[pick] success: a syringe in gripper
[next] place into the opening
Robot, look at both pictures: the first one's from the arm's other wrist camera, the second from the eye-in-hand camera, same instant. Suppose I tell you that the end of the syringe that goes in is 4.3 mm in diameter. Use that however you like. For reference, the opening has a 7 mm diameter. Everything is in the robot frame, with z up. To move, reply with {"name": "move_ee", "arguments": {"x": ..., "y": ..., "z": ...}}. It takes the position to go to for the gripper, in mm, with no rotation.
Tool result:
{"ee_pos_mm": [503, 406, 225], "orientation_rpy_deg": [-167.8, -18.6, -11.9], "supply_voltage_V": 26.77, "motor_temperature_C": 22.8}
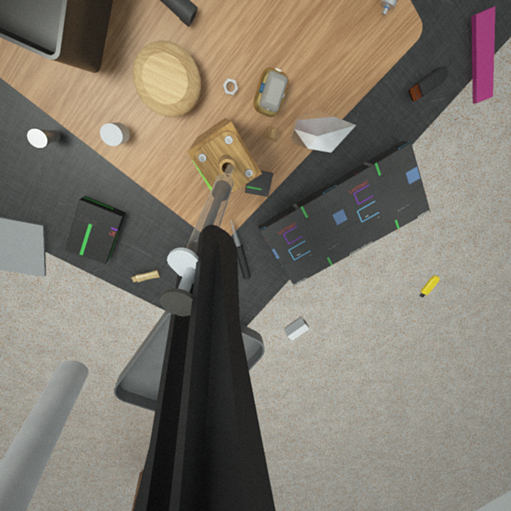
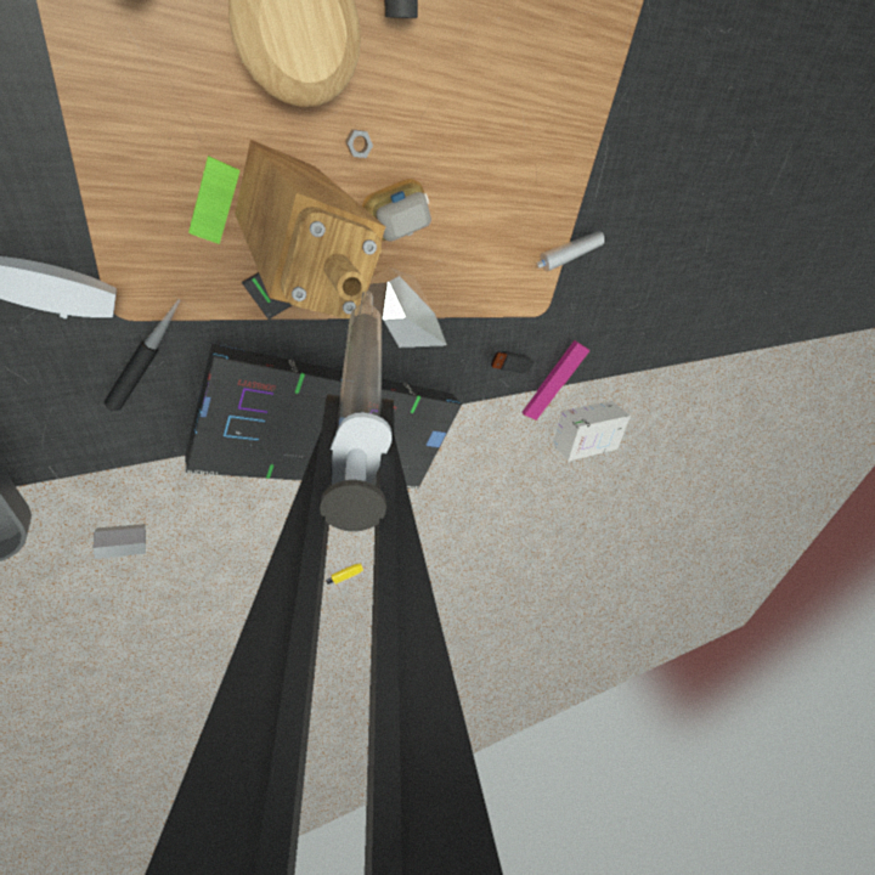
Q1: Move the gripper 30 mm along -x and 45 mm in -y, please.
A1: {"name": "move_ee", "arguments": {"x": 473, "y": 361, "z": 225}}
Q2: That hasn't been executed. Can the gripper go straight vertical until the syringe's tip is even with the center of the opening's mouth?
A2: {"name": "move_ee", "arguments": {"x": 503, "y": 406, "z": 216}}
